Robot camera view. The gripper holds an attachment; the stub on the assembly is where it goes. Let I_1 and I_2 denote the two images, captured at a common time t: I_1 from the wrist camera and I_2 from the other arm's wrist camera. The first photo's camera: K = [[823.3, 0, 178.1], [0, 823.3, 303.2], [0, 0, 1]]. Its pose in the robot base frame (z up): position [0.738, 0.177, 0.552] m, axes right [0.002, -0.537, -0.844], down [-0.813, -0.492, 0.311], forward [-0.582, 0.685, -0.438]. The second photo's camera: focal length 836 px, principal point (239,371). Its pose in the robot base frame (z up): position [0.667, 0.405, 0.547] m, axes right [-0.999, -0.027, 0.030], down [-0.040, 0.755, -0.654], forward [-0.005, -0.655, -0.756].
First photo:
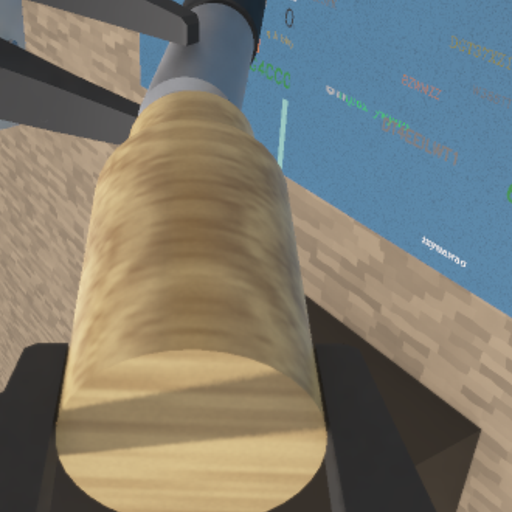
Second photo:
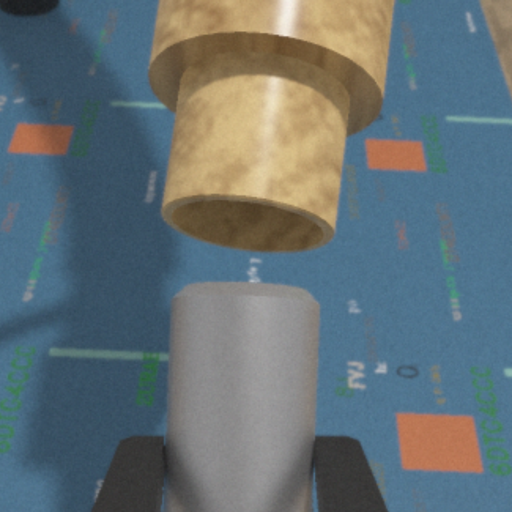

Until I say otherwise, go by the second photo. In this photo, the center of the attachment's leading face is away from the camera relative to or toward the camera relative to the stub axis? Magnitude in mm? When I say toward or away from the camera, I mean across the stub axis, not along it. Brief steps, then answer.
The second photo: leading end at (247,227), stub at (246,289)
The first photo: leading end at (191,148), stub at (186,129)
Let g be the gap along the axis, d the offset away from the second photo's camera, and s the offset to the right in the second photo
s ≈ -0.2 mm
In the second photo it looks 9.1 mm out along the axis: 0.99 g - 0.11 d = 9.1
In the first photo it looks 2.3 mm across the axis (right is positive): 0.96 d + 0.27 s = 2.3
Solving: g = 9.5 mm, d = 2.5 mm
=> Away, 2.5 mm

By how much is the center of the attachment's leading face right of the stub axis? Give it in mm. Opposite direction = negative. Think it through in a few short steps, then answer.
Leading end at (247,227), stub at (246,289)
Gap along the axis ≈ 9.5 mm
Pushed straight on, it lands at (244,290)
Its miss has a component of 1.2 px left
Scale that way ≈ 6.77 px/mm
Offset = 1.2 / 6.77 = 0.2 mm
=> -0.2

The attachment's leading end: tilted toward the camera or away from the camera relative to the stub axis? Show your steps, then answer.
Leading end at (247,227)
30 mm back along its center line: (272,40)
If it were straight, that would be at (255,27)
The difference has a component of 10.1 px away from the camera
At about 2.72 px/mm, that's 10.1 / 2.72 = 3.7 mm
Its rear end leans asin(3.7 / 30) = 7° that way, so its leading end points toward the camera
=> Toward

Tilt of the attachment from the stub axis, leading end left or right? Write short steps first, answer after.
Leading end at (247,227)
30 mm back along its center line: (272,40)
If it were straight, that would be at (255,27)
The difference has a component of 17.4 px right
At about 6.58 px/mm, that's 17.4 / 6.58 = 2.6 mm
Its rear end leans asin(2.6 / 30) = 5° that way, so its leading end points left
=> Left
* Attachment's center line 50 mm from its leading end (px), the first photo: (191,309)
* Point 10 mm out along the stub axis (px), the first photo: (179,149)
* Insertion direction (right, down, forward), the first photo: [0.14, -0.58, 0.81]
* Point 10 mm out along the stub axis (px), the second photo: (248,221)
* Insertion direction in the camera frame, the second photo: [-0.04, 1.00, -0.01]
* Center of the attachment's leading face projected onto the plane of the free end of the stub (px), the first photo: (197,129)

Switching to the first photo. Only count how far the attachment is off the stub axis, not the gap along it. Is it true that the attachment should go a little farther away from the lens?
Yes

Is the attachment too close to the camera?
Yes.

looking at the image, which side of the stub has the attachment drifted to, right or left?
right
